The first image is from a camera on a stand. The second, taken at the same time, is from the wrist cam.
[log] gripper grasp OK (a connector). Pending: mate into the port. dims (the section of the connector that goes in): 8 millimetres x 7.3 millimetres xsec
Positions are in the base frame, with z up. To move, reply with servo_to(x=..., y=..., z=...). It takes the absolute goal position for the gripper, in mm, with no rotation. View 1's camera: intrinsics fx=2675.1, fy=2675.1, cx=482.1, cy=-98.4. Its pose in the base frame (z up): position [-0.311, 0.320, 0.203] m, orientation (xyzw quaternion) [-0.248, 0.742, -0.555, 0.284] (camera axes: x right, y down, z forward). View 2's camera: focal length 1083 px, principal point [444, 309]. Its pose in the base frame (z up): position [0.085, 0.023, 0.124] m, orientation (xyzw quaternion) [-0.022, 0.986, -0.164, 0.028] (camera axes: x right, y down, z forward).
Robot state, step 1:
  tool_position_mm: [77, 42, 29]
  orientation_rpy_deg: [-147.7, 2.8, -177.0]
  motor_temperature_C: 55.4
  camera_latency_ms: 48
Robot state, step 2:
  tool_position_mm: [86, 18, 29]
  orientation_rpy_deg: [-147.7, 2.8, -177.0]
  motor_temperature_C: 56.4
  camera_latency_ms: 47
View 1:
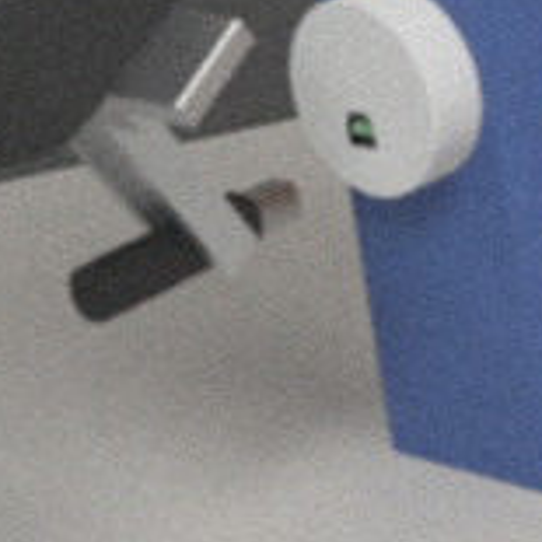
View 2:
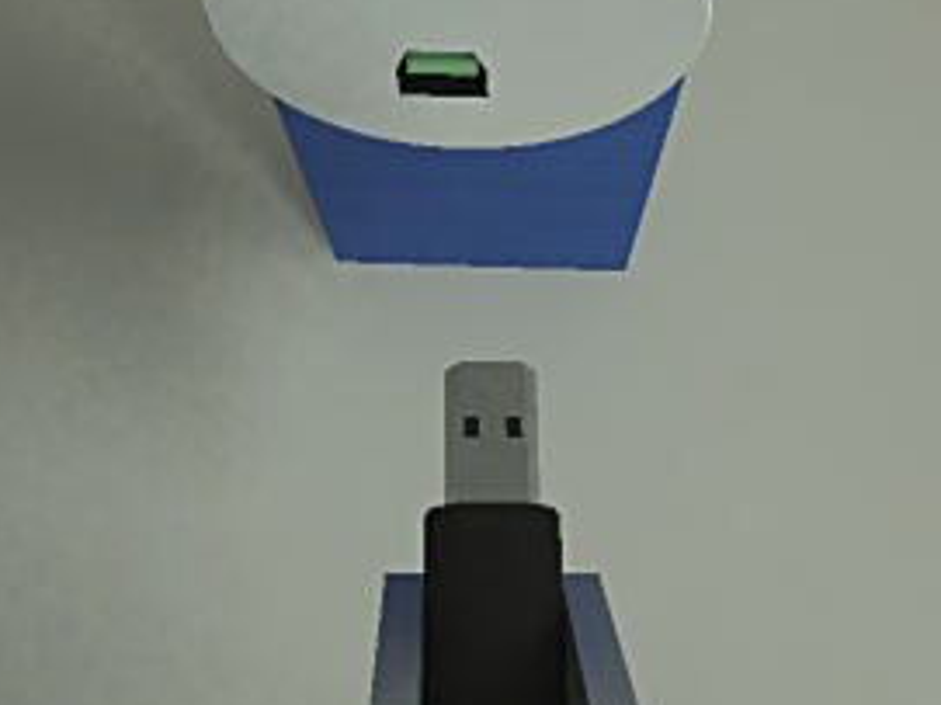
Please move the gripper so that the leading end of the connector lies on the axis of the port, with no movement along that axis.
servo_to(x=91, y=18, z=33)
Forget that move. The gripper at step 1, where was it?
[77, 42, 29]
